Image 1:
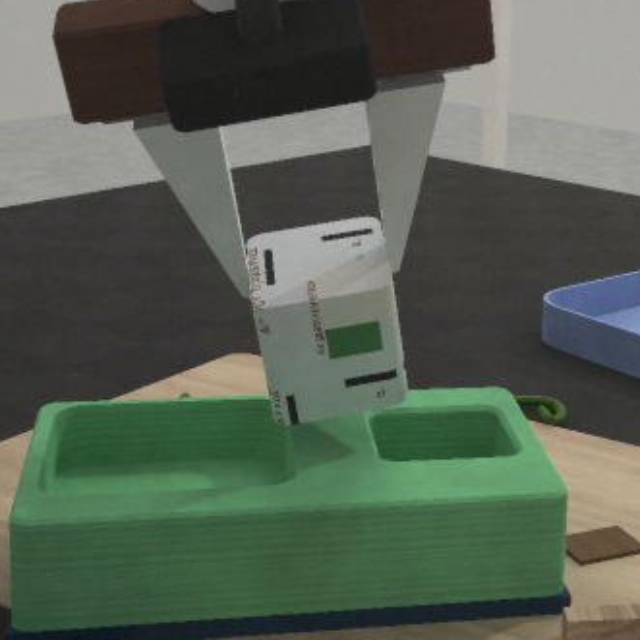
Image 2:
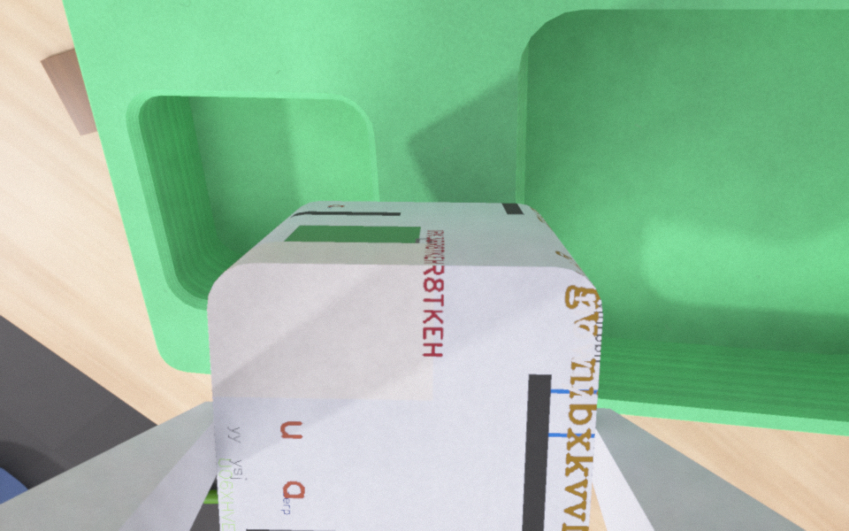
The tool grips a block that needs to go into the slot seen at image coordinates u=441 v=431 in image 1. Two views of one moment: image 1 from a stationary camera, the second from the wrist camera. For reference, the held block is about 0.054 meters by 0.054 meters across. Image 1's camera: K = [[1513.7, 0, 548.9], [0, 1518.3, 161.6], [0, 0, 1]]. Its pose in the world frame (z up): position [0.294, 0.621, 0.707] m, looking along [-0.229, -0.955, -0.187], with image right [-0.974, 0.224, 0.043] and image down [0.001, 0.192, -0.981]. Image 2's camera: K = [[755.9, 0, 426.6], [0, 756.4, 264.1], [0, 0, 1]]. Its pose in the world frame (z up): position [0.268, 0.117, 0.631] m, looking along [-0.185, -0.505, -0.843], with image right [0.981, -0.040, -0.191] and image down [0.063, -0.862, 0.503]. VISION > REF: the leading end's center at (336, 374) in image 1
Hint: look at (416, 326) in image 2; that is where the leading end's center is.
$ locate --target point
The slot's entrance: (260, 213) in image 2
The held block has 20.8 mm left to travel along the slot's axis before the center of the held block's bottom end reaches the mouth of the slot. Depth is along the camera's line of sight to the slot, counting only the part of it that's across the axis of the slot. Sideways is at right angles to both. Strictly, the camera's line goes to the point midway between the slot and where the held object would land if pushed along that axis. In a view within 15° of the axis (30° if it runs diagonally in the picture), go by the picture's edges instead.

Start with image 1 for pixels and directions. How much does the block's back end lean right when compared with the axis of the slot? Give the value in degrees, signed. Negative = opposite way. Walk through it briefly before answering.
Leading end at (336, 374)
50 mm back along its center line: (320, 273)
If it were straight, that would be at (339, 256)
The difference has a component of 17.0 px left
At about 2.52 px/mm, that's 17.0 / 2.52 = 6.7 mm
Its back end leans asin(6.7 / 50) = 8° that way, so its leading end points right
Answer: -8
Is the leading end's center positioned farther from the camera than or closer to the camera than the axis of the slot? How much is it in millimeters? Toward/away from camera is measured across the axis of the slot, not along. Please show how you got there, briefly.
Image 1: leading end at (336, 374), slot at (441, 431)
Image 2: leading end at (416, 326), slot at (260, 213)
Let g be the gap along the axis, d the offset away from image 1's camera, and s the offset to the right in image 1
s ≈ -43.4 mm
In image 1 it looks 22.1 mm out along the axis: 0.93 g + 0.36 d + 0.01 s = 22.1
In image 2 it looks 40.5 mm across the axis (right is positive): 0.58 d - 0.82 s = 40.5
Solving: g = 21.0 mm, d = 8.5 mm
Answer: 8.5 mm farther
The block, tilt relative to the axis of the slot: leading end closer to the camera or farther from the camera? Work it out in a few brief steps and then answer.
If it were straight, the block would be seen about 71° from end-on
It's seen about 53° from end-on
Its back end leans 71 - 53 = 18° closer to the camera, so its leading end points farther from the camera
Answer: farther
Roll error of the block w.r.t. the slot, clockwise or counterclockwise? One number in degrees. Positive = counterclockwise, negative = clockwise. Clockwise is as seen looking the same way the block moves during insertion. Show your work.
Across its leading end, its midline runs from (270, 386) to (402, 362)
Matched to the slot, that would run from (271, 387) to (401, 362)
So it's rolled about 1° clockwise
Answer: -1
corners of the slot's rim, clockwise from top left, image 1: (366, 410), (495, 405), (521, 454), (382, 460)
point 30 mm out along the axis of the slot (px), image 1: (443, 361)
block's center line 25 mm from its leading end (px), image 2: (412, 369)
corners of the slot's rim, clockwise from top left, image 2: (127, 97), (362, 103), (381, 317), (177, 302)
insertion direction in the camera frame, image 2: [0.19, -0.50, 0.84]
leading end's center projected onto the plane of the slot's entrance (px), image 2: (434, 276)
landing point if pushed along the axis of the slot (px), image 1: (336, 422)
